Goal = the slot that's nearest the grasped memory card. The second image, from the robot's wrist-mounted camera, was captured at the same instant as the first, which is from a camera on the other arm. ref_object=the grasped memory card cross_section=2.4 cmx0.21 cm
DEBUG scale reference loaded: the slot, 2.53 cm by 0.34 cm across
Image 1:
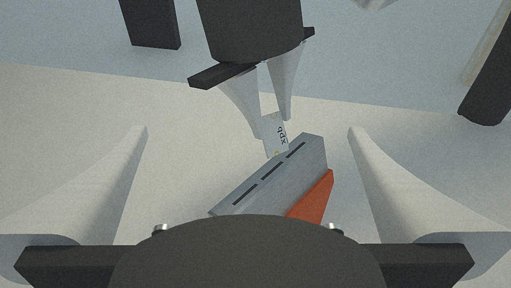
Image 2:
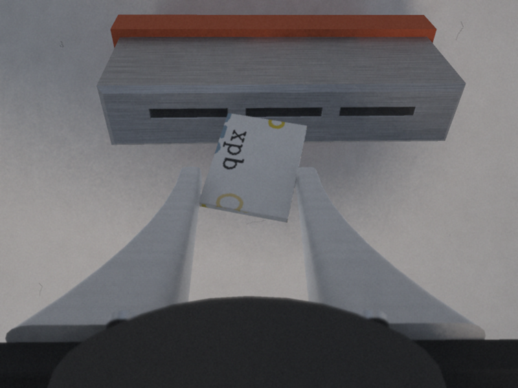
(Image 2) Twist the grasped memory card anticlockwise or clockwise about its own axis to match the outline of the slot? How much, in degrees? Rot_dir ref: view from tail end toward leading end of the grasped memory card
0 degrees

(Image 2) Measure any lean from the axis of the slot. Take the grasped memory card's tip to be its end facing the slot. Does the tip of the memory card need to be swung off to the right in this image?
No.

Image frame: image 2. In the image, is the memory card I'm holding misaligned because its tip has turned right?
Yes

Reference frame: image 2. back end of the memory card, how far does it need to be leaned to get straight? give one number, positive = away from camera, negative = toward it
-15°

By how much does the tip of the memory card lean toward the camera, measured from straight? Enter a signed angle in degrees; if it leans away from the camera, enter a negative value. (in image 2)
15°

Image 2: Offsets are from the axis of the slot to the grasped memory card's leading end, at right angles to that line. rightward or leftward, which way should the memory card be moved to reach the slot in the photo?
rightward

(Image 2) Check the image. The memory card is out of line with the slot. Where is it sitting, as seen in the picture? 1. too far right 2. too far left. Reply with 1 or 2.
2

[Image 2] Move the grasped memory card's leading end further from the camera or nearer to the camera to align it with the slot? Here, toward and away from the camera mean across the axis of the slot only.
further

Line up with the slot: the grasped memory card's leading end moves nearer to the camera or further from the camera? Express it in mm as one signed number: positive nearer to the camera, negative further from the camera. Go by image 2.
-6.3

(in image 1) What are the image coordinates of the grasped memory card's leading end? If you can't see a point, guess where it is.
[278, 153]

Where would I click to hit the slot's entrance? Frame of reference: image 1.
[272, 170]

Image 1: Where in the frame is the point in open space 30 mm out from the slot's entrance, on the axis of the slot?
[263, 139]

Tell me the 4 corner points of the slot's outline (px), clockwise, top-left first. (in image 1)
[260, 178], [280, 161], [283, 162], [263, 180]

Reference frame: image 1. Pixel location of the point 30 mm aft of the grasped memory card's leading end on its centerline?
[269, 116]

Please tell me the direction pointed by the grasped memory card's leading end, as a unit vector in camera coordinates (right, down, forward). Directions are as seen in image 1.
[0.26, 0.96, 0.14]

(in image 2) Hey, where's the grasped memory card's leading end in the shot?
[267, 121]

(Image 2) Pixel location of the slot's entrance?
[284, 112]

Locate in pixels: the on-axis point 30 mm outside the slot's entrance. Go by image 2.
[293, 169]

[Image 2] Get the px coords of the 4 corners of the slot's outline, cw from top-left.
[246, 108], [322, 107], [321, 116], [246, 117]

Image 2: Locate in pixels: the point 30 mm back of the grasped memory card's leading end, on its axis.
[244, 206]

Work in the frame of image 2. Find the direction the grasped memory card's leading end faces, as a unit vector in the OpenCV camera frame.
[0.21, -0.84, 0.50]

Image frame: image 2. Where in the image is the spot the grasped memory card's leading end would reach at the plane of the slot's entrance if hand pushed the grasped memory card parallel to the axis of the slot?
[264, 98]

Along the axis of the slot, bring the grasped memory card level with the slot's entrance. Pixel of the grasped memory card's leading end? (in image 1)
[282, 167]
